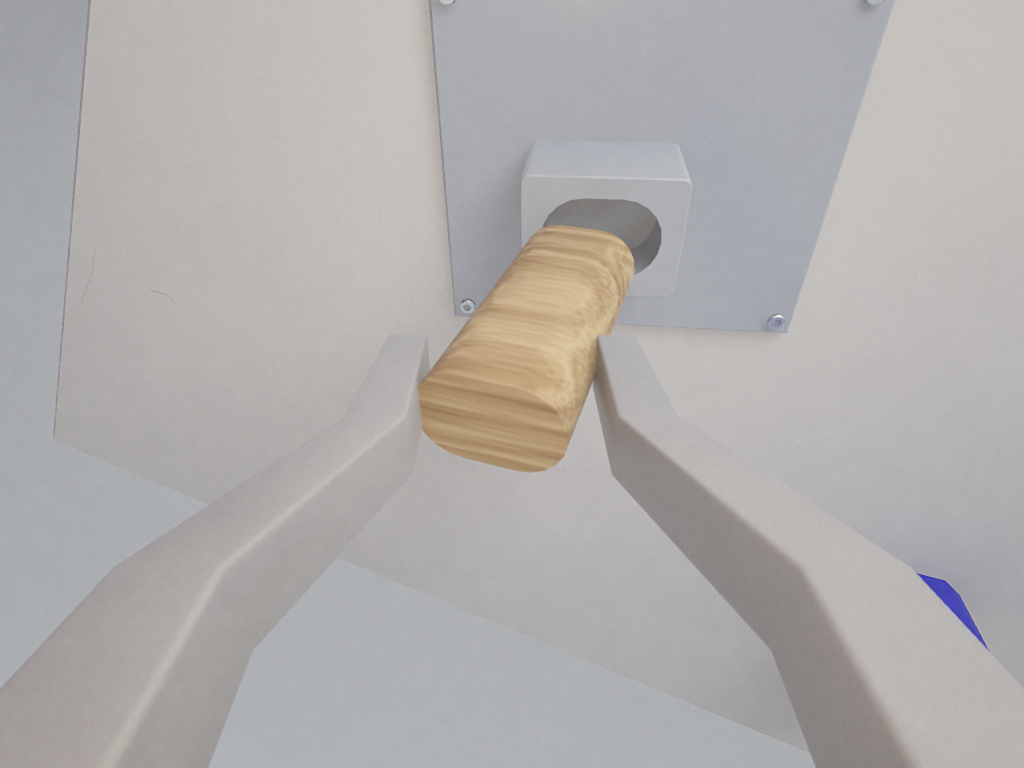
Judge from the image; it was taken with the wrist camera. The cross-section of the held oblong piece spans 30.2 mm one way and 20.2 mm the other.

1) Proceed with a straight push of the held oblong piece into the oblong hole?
No. Swing the held oblong piece's tail end 12.2 degrees right, pivoting on its tip. Shift the held oblong piece 0.6 cm right and 0.3 cm to the near side. Then guide it straight in.
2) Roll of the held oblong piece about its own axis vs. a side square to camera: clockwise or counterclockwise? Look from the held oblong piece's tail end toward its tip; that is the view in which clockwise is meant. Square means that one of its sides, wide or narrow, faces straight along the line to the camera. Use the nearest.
Counterclockwise
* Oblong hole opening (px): (600, 239)
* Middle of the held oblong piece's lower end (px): (578, 263)
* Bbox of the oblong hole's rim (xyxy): [541, 198, 661, 277]
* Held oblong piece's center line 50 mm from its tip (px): (520, 367)
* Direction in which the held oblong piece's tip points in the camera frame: [0.32, -0.58, 0.75]
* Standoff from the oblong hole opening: 0.8 cm
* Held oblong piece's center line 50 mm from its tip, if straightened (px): (571, 375)
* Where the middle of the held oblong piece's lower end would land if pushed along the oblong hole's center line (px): (579, 250)
